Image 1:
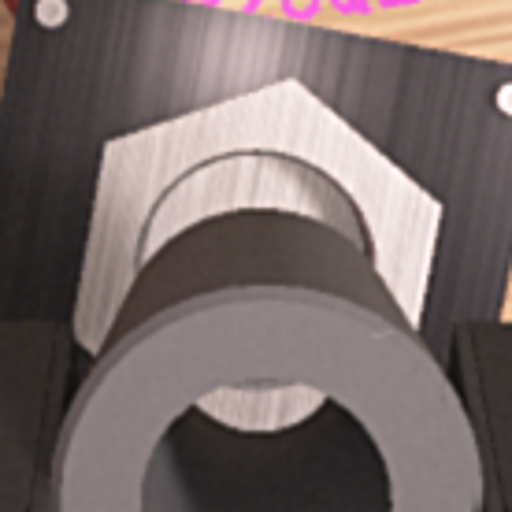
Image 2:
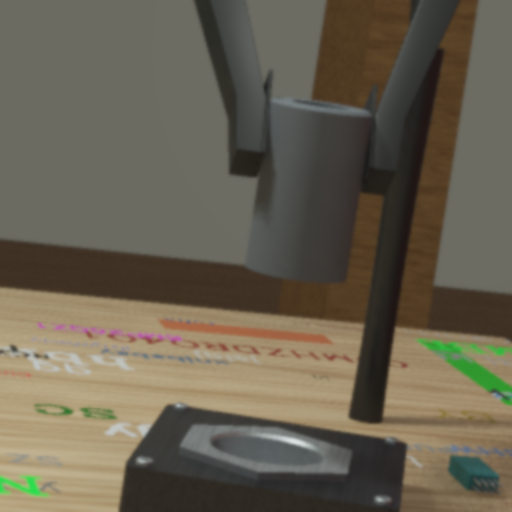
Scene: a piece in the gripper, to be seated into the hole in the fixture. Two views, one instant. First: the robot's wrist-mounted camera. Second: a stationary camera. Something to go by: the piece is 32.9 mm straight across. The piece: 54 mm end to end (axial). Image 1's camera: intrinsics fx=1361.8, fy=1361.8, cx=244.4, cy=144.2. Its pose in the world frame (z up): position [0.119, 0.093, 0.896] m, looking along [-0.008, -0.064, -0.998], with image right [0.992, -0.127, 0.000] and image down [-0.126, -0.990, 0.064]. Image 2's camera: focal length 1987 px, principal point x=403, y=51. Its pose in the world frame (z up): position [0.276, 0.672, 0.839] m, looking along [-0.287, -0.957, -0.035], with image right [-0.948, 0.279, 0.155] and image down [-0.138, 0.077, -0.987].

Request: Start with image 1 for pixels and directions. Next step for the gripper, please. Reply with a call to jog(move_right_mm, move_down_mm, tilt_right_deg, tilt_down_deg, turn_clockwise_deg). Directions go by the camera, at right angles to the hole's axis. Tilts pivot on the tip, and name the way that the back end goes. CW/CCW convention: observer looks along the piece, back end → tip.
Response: jog(0.0, 0.0, 0, 0, 0)

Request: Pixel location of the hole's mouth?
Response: x=255, y=271

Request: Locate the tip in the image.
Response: x=258, y=349

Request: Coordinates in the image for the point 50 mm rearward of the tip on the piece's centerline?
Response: x=265, y=486

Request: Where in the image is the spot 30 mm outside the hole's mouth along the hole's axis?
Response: x=257, y=305

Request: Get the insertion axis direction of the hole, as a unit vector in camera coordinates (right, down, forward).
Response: [0.00, -0.06, 1.00]

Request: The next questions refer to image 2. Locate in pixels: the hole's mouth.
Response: x=268, y=448

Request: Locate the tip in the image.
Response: x=295, y=272

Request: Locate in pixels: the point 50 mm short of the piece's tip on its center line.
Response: x=319, y=118

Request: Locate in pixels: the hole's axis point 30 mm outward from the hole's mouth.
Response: x=282, y=356

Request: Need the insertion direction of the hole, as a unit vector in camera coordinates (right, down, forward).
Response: [-0.15, 0.99, 0.03]

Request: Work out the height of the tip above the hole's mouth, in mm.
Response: 57.5 mm

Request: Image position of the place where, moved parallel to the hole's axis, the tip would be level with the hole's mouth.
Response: x=268, y=448

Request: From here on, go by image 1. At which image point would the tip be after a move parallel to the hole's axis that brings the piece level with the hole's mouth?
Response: x=255, y=271
